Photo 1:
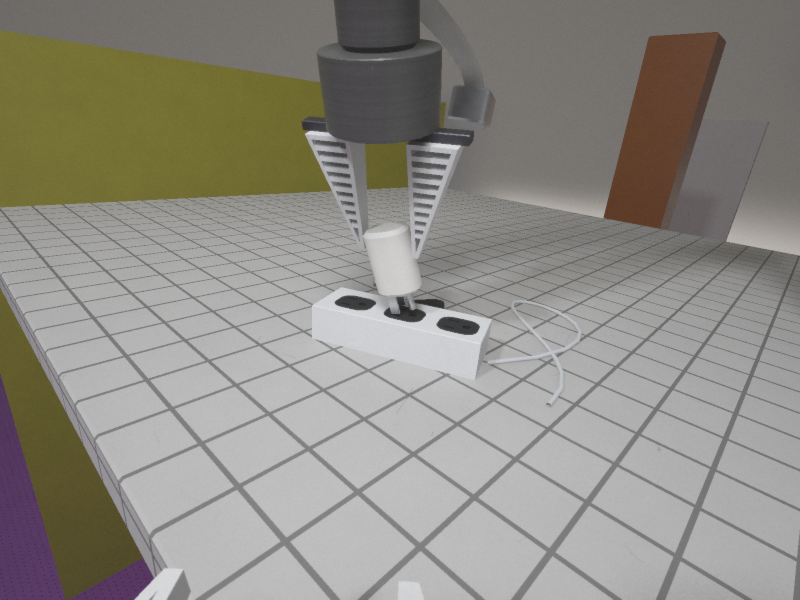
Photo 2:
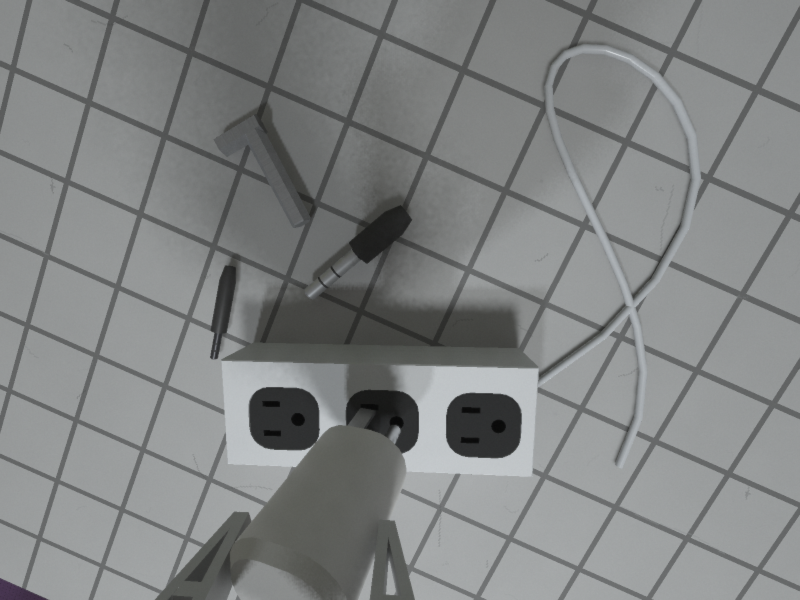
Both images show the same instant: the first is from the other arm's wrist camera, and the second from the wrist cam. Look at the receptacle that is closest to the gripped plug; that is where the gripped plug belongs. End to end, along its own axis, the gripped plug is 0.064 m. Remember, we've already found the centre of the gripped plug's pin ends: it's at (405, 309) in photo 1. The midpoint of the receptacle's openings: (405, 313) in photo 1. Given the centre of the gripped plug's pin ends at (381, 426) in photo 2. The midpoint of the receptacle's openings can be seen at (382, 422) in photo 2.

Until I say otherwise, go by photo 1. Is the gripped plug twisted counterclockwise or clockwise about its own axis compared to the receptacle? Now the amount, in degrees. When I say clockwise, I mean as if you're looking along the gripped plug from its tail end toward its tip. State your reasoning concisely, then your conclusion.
Across its tip, its midline runs from (395, 309) to (415, 309)
Matched to the receptacle, that would run from (395, 309) to (415, 309)
So it's rolled about 0°
So: 0°

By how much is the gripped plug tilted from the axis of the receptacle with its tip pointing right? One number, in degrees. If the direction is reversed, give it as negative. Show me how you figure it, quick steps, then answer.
Tip at (405, 309)
50 mm back along its center line: (389, 246)
If it were straight, that would be at (411, 243)
The difference has a component of 21.4 px left
At about 1.44 px/mm, that's 21.4 / 1.44 = 14.9 mm
Its tail end leans asin(14.9 / 50) = 17° that way, so its tip points right
So: 17

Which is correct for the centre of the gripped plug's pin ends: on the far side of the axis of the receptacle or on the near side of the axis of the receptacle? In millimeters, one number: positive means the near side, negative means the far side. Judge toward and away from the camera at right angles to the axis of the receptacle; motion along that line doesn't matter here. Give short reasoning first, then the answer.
Photo 1: tip at (405, 309), receptacle at (405, 313)
Photo 2: tip at (381, 426), receptacle at (382, 422)
Let g be the gap along the axis, d the offset away from photo 1's camera, and s the offset to the right in photo 1
s ≈ 0.0 mm
In photo 1 it looks 3.1 mm out along the axis: 0.92 g + 0.39 d = 3.1
In photo 2 it looks 1.5 mm out along the axis: 0.46 g - 0.77 d - 0.44 s = 1.5
Solving: g = 3.3 mm, d = 0.1 mm
So: -0.1

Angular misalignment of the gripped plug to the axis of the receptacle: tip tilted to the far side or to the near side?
Far side
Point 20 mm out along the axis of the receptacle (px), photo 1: (407, 288)
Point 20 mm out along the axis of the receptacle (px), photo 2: (375, 450)
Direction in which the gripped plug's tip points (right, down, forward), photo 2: [0.31, -0.28, 0.91]
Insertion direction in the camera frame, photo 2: [0.06, -0.13, 0.99]
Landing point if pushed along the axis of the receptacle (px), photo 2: (382, 422)
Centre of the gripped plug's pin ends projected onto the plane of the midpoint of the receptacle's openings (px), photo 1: (405, 313)
